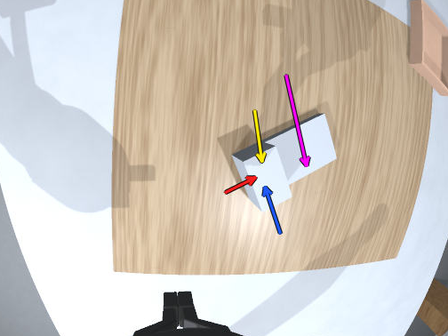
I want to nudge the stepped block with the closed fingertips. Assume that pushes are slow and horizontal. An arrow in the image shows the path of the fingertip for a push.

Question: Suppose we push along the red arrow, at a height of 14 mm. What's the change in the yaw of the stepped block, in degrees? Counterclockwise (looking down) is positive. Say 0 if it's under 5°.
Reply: 0
